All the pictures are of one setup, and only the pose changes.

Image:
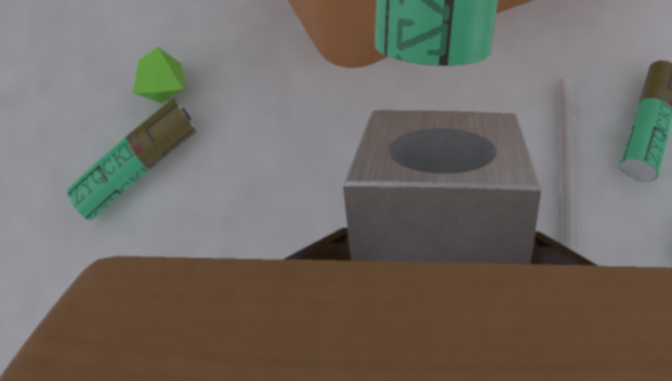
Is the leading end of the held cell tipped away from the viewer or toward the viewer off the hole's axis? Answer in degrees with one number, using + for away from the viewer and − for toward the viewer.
5

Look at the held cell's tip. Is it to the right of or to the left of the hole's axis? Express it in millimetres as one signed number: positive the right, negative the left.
-2.2

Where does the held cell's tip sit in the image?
(432, 47)

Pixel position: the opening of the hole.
(442, 148)

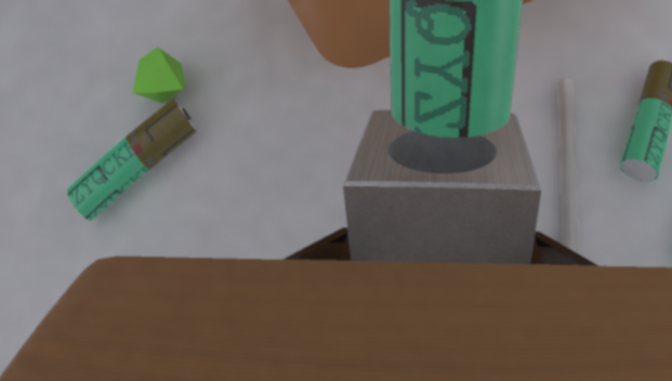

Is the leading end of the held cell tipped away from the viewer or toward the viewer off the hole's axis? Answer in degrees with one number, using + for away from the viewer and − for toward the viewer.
5

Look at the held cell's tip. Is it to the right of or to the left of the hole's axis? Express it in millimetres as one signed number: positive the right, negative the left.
1.3

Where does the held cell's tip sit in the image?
(450, 111)

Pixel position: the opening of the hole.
(442, 148)

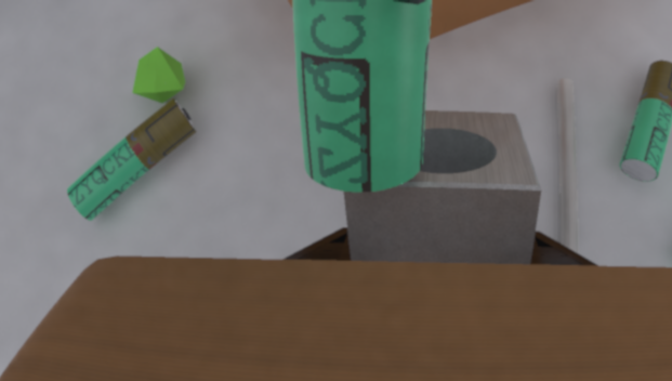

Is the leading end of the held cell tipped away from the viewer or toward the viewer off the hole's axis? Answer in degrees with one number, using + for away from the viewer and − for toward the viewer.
3

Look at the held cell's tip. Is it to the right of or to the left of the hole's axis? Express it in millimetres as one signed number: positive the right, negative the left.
-14.8

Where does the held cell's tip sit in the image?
(363, 161)

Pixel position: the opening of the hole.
(442, 148)

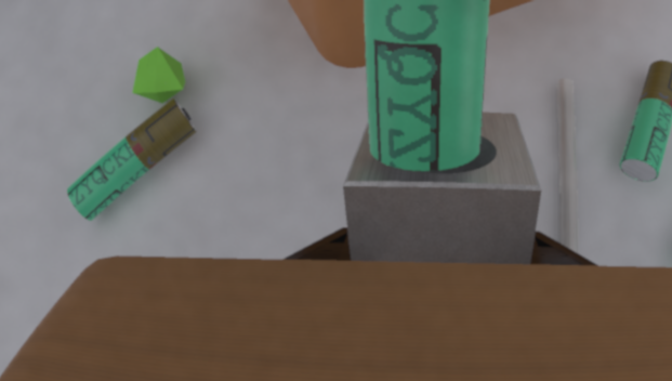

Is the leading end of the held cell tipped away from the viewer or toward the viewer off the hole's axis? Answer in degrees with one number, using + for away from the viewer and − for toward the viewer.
0

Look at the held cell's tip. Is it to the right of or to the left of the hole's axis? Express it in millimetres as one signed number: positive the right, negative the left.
-3.4

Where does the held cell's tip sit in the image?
(425, 147)

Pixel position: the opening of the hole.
(442, 148)

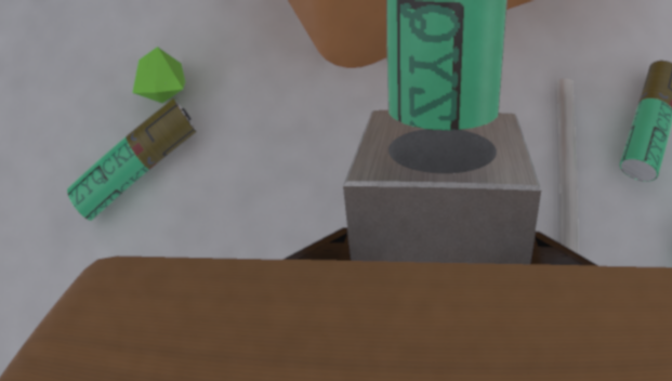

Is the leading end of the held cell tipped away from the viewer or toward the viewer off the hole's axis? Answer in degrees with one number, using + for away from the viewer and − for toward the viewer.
0

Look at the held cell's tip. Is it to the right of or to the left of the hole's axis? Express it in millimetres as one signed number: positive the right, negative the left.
0.0

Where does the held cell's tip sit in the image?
(443, 110)

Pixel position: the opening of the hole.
(442, 148)

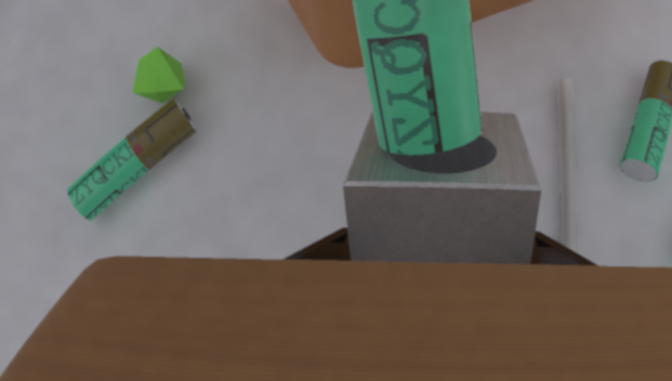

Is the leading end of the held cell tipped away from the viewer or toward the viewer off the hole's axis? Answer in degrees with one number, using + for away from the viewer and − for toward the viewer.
-3

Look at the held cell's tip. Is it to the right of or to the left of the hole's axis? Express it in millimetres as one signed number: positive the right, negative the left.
-2.5

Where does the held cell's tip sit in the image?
(430, 135)

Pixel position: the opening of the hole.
(442, 148)
